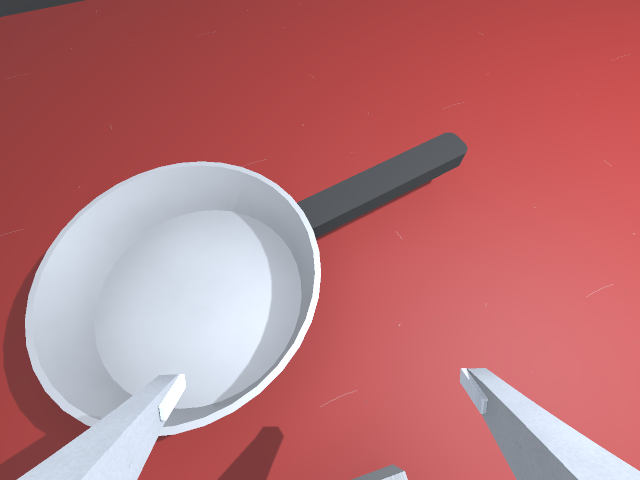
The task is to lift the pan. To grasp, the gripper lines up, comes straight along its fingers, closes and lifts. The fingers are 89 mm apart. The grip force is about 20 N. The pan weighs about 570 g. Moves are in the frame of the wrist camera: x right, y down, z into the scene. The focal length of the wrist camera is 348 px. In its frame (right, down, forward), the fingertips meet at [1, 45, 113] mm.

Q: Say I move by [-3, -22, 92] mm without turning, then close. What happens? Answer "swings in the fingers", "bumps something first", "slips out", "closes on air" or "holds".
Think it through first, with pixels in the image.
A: Open fingertips: [240, 280] and [391, 276]
Their height above the table: 33 mm
Way in: clear.
The fingers overlap it by 15 mm from their tips.
Width at the pads: 5 mm
Once gripped, the pads press on it about 10° from head-on.
Weight: about 570 g
Center of mass: [207, 283]
That's more twist than the pads can resist.
Answer: swings in the fingers
